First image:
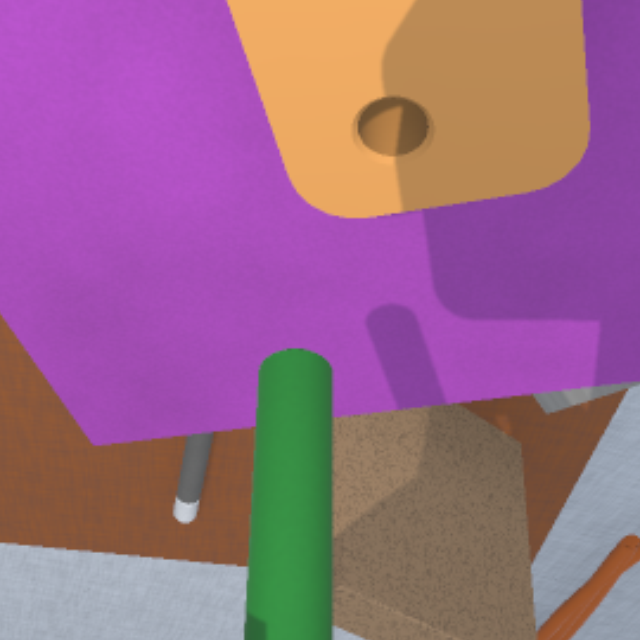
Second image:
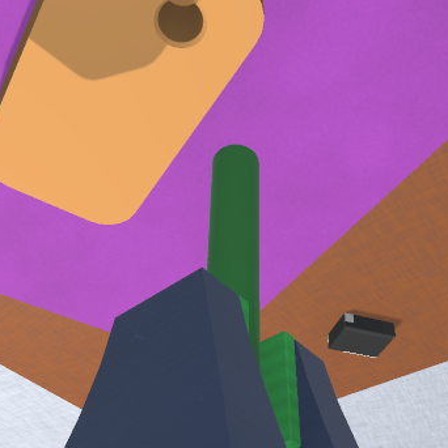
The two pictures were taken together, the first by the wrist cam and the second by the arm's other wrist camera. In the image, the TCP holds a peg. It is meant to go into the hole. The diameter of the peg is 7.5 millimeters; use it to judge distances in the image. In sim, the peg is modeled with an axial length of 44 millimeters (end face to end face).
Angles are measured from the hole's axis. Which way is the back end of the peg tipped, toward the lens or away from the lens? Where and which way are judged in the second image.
Toward the lens

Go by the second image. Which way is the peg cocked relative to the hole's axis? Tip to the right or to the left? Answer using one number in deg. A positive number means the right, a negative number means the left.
2

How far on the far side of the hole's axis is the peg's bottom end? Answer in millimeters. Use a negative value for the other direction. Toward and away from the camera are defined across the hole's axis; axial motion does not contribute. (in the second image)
3

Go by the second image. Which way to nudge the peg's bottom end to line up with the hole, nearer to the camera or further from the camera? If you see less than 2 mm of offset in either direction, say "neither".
Nearer

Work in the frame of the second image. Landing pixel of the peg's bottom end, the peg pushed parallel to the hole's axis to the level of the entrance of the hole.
(234, 42)

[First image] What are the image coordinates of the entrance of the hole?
(393, 131)

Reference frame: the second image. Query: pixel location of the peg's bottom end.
(235, 160)

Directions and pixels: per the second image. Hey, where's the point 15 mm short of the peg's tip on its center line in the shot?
(234, 226)

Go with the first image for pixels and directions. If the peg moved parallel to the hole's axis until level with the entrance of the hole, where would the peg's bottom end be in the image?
(312, 160)

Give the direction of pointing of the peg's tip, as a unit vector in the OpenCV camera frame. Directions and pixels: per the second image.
[0.02, -0.84, 0.55]

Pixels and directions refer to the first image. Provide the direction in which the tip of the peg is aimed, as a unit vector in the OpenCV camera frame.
[-0.01, -0.80, 0.61]

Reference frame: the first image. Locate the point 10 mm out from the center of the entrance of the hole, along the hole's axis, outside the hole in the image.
(392, 188)

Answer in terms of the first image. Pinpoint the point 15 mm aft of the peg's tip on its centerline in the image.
(292, 491)

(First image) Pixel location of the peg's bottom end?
(296, 366)

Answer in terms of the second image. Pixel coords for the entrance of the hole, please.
(180, 23)
